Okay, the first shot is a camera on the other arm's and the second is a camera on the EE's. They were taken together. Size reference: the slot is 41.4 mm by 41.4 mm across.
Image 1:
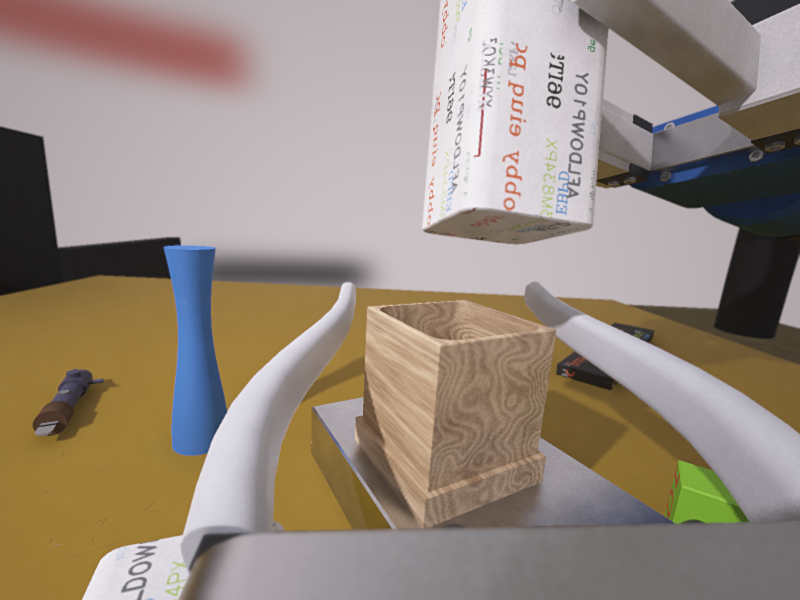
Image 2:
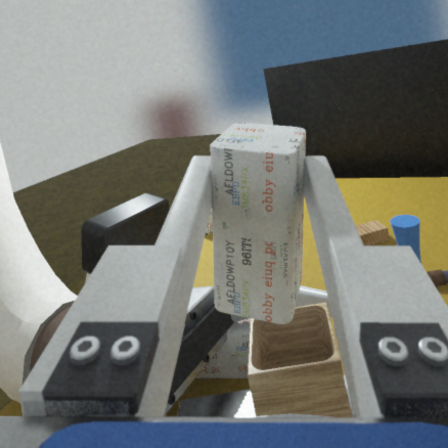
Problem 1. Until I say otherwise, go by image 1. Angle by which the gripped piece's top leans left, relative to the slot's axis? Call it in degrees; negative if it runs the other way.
1.4
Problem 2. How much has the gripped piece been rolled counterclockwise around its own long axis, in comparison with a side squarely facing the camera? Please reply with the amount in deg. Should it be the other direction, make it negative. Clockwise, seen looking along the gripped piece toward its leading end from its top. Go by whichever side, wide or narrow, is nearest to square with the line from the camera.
29.7
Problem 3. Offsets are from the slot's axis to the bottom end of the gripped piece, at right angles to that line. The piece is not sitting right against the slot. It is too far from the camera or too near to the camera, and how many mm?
Too near to the camera, by 5.2 mm.
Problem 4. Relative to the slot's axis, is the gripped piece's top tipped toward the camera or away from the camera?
Away
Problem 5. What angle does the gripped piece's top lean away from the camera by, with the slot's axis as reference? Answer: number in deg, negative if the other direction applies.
12.5
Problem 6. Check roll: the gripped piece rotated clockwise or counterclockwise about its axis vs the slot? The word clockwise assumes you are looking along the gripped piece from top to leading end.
Clockwise
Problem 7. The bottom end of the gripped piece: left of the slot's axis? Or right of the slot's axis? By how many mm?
10.5 mm right
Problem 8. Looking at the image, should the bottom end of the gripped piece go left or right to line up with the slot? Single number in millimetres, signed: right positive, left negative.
-10.5
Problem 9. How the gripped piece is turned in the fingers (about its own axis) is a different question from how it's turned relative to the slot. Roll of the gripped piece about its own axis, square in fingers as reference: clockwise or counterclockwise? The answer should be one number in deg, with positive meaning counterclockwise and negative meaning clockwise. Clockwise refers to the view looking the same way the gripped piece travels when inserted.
-14.5
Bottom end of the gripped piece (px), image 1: [499, 230]
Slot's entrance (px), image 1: [455, 317]
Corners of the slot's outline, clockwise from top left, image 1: [372, 307], [464, 300], [549, 328], [441, 342]
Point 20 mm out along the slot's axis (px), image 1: [461, 257]
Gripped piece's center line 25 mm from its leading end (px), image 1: [505, 146]
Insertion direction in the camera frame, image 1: [-0.05, 0.97, 0.22]
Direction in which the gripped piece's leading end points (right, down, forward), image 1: [-0.08, 1.00, 0.00]
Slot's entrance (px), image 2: [290, 334]
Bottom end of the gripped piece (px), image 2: [260, 290]
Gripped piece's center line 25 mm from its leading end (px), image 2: [260, 246]
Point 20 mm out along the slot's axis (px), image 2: [284, 298]
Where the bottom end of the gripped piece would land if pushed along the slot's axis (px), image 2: [270, 344]
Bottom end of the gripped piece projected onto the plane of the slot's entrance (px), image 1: [488, 324]
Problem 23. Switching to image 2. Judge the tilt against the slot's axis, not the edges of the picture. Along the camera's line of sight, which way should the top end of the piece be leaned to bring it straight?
Away from the camera
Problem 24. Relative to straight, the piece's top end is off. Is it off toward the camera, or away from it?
toward
